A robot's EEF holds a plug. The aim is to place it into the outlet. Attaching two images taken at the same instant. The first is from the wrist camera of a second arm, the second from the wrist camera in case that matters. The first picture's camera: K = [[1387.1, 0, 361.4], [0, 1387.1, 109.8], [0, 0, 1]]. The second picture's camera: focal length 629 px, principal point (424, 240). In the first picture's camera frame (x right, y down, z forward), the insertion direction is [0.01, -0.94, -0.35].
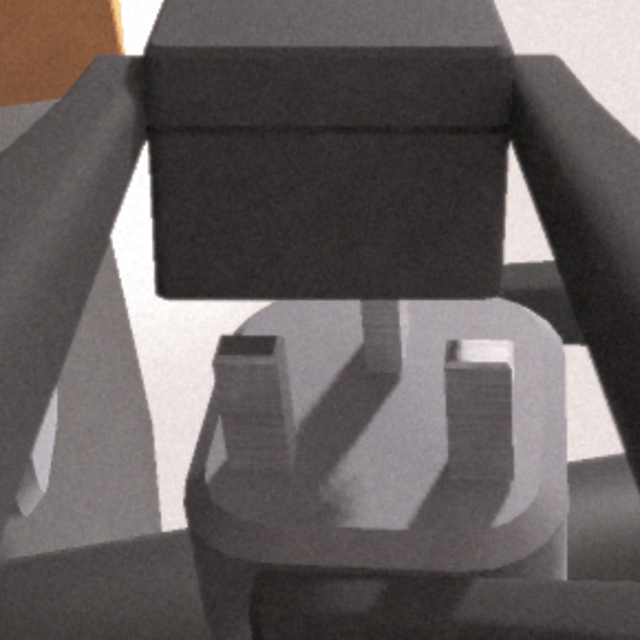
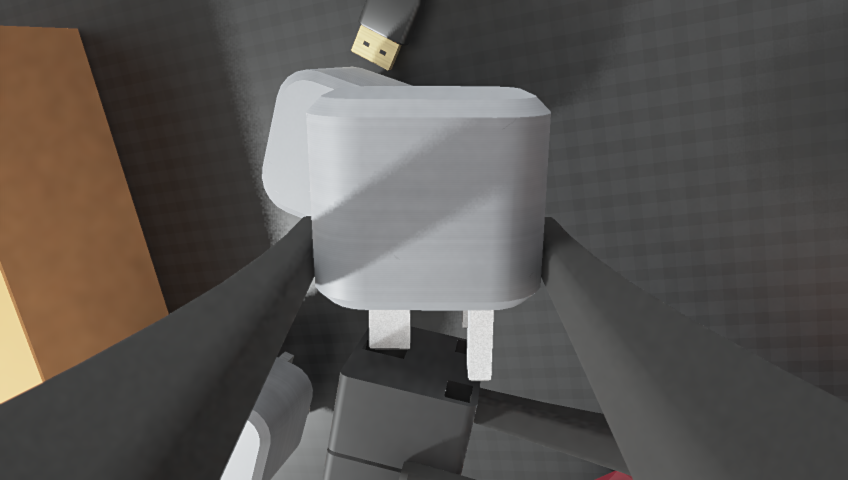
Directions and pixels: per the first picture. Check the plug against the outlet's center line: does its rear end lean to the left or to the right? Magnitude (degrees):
4° right
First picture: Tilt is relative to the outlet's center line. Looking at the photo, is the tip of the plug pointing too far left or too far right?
It's pointing too far left.
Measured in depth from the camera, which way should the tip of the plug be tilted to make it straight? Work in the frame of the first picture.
Away from the camera
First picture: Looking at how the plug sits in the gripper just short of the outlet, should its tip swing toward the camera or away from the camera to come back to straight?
Its tip should swing 10° away from the camera.
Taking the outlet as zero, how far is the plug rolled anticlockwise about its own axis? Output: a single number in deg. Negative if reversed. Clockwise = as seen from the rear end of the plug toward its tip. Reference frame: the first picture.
8
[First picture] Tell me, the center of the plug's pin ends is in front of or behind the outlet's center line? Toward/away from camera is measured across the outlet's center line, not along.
in front
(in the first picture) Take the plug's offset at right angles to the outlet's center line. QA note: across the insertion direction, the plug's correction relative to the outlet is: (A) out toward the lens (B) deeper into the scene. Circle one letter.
B
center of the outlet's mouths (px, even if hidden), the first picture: (328, 235)
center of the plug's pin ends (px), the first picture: (372, 285)
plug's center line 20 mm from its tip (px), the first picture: (384, 432)
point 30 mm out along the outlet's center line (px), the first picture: (329, 487)
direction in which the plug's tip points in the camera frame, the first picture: [-0.07, -0.86, -0.51]
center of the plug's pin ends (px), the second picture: (427, 346)
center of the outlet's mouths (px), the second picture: (419, 357)
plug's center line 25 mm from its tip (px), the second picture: (427, 227)
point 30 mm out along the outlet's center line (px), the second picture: (447, 221)
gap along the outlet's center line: 5 mm
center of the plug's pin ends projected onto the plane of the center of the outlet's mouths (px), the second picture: (423, 367)
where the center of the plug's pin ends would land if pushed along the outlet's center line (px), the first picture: (373, 241)
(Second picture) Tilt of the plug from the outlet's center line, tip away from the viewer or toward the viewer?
away
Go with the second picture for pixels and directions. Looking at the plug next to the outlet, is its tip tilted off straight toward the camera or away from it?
Its tip is tilted off away from the camera.
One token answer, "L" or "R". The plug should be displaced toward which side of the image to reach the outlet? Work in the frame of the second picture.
L
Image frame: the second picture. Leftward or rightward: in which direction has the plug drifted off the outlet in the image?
Rightward
